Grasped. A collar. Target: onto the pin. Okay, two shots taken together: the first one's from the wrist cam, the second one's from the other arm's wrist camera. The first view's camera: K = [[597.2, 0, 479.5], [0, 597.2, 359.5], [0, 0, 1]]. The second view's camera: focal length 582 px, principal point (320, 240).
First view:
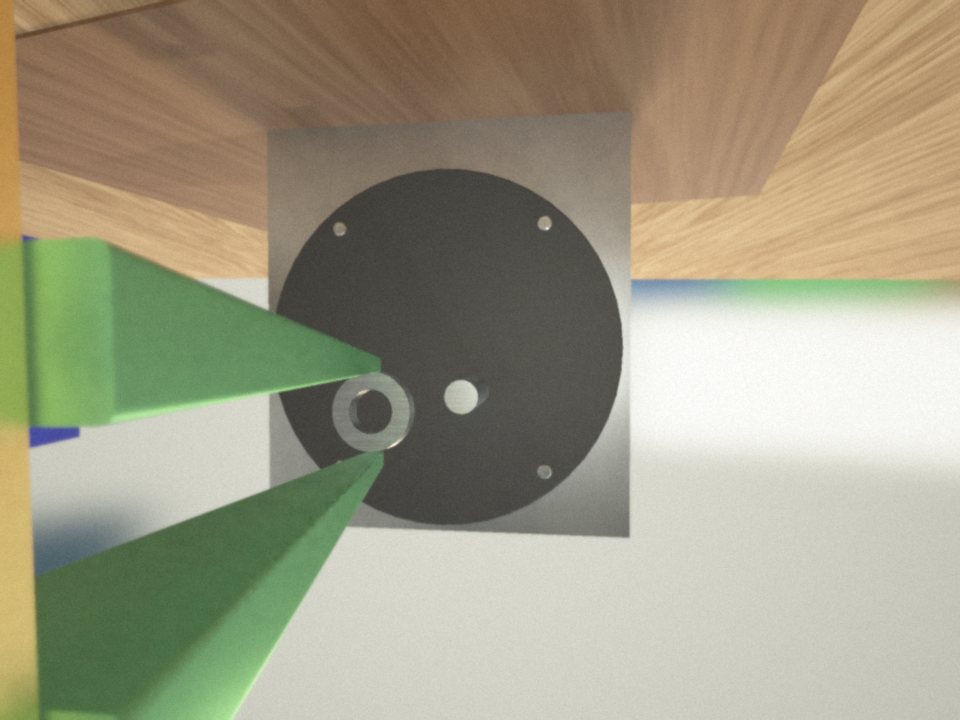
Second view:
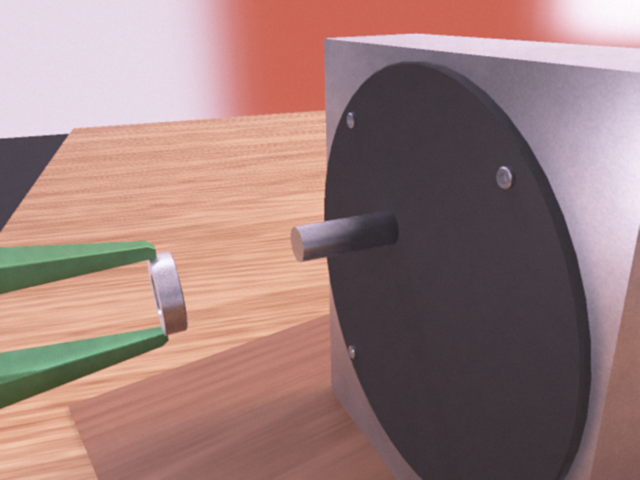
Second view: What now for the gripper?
Tilt the collar's tail end 2° up in the image, pivoting on its leading end. Shift the collar 7 mm up in the image and 16 mm away from the camera. Then guide it straight on.
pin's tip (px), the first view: (461, 397)
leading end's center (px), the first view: (377, 410)
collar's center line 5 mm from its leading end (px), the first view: (371, 411)
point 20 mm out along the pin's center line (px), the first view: (450, 402)
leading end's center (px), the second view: (177, 290)
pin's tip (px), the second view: (296, 244)
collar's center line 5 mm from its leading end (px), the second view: (158, 295)
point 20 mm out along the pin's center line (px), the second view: (234, 256)
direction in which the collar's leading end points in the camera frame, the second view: [0.92, -0.21, 0.34]
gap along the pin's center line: 40 mm
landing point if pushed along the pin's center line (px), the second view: (317, 262)
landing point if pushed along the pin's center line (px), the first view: (412, 398)

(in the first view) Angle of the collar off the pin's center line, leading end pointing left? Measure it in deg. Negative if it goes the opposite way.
0
